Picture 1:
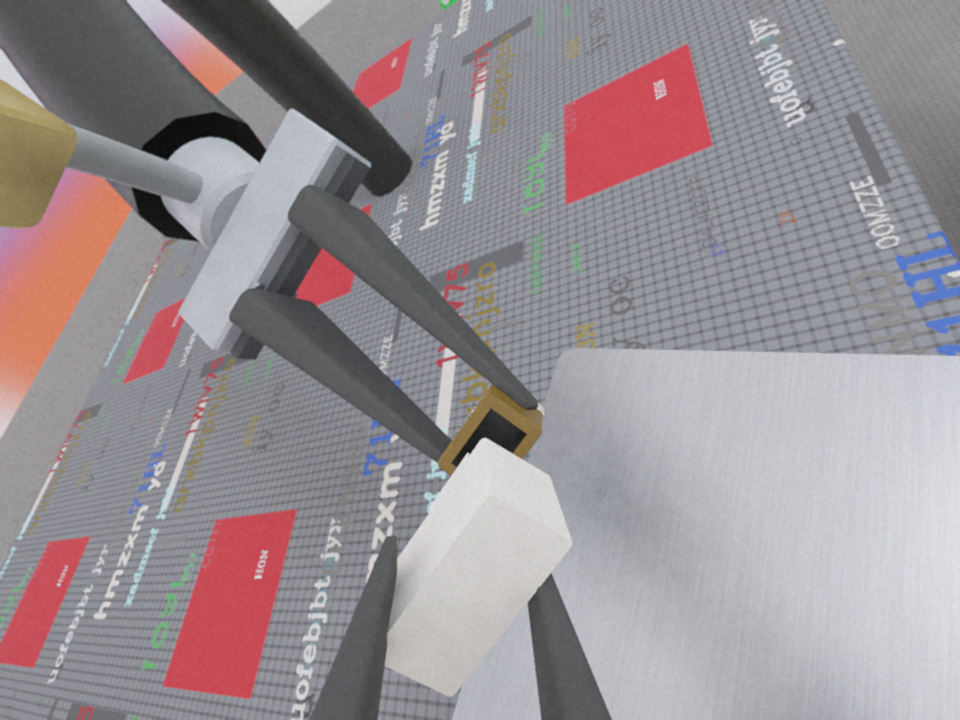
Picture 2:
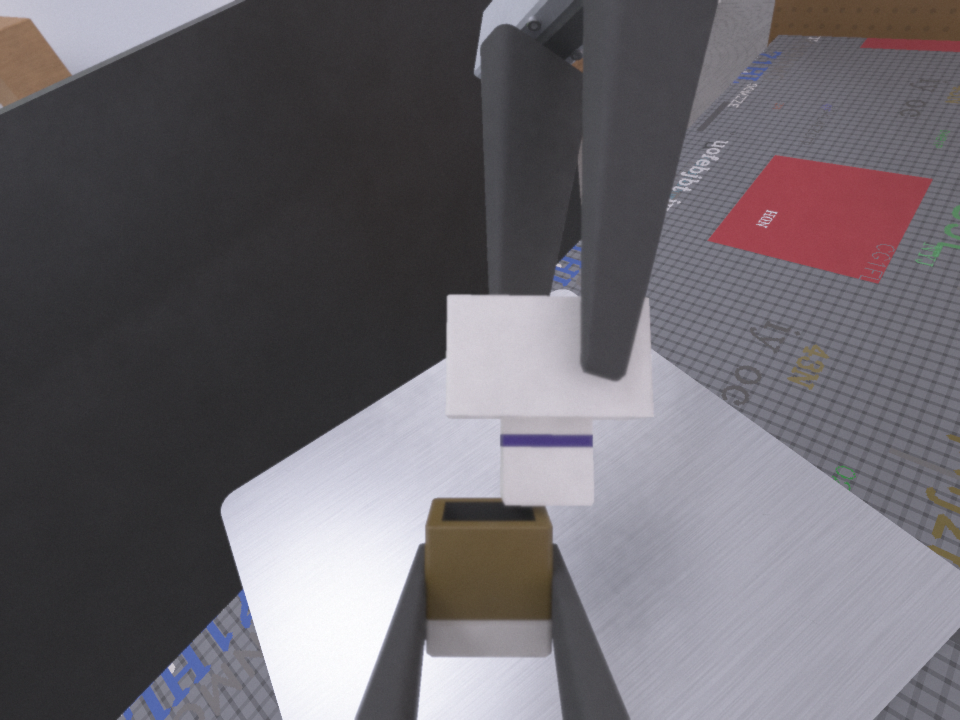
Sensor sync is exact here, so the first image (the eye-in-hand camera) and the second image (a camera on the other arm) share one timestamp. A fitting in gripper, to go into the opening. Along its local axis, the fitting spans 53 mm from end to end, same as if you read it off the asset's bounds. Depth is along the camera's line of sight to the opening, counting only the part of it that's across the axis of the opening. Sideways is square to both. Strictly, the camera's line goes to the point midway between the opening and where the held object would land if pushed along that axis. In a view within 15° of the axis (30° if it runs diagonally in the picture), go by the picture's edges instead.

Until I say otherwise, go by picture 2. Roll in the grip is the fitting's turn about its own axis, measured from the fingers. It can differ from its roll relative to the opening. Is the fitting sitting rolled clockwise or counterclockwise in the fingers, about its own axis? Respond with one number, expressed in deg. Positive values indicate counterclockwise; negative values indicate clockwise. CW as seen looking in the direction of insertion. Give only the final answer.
-31
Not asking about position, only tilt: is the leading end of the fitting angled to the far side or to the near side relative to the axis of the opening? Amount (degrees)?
12° to the near side
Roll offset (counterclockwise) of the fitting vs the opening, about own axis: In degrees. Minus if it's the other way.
1
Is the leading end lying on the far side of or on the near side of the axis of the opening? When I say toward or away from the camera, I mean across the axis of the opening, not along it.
far side
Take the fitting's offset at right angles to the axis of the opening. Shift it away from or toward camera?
Toward
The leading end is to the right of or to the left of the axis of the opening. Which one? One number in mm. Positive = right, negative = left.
14.8
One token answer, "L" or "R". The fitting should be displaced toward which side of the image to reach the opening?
L
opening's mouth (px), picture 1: (488, 448)
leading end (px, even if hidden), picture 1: (466, 488)
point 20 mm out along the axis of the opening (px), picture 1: (480, 469)
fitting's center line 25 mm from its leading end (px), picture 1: (467, 532)
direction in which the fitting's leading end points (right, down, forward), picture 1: [-0.04, -0.27, 0.96]
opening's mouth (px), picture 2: (488, 511)
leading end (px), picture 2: (544, 502)
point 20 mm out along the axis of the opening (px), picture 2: (488, 435)
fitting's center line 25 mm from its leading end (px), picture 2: (544, 407)
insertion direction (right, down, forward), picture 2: [0.00, 1.00, 0.07]
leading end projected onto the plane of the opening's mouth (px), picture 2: (544, 508)
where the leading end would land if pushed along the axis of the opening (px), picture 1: (467, 486)
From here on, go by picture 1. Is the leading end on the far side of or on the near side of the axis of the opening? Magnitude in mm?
15.0 mm to the far side
